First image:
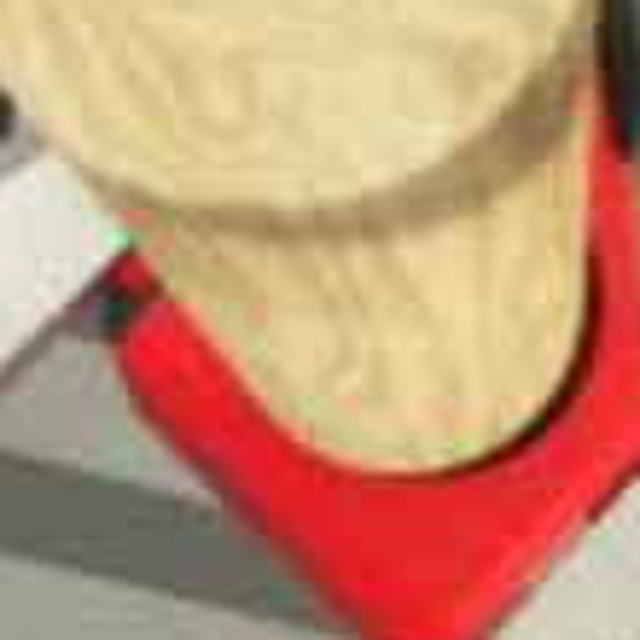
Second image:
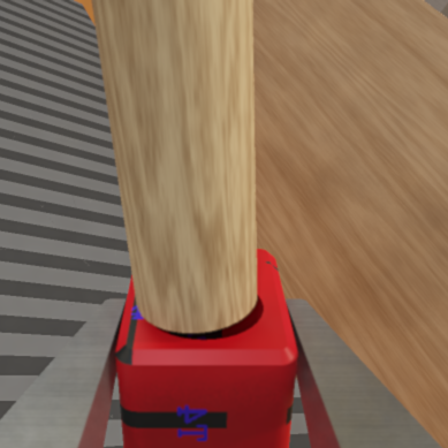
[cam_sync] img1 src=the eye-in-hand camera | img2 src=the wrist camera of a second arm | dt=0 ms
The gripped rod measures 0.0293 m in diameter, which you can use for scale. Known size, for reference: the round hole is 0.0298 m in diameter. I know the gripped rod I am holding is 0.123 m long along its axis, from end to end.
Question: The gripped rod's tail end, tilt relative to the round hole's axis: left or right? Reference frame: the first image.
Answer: left
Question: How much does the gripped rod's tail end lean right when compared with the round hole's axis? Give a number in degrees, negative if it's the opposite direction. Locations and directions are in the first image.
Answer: -5.2
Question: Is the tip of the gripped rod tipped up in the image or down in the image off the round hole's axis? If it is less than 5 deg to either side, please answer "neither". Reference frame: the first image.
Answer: neither
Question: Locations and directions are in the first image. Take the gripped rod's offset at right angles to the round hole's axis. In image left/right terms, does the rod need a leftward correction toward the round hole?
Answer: No
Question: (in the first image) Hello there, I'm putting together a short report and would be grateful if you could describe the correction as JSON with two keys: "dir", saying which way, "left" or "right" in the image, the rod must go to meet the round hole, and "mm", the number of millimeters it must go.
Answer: {"dir": "right", "mm": 2}
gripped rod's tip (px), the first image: (400, 287)
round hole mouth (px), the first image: (425, 295)
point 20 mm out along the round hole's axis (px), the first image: (438, 257)
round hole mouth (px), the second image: (203, 305)
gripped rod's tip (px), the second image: (196, 295)
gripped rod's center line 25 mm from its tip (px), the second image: (189, 202)
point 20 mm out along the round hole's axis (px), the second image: (203, 232)
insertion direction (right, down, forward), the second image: [0.00, 0.87, 0.49]
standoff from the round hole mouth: 4 mm
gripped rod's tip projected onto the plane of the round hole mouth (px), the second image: (196, 308)
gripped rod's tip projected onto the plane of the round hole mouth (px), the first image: (398, 294)
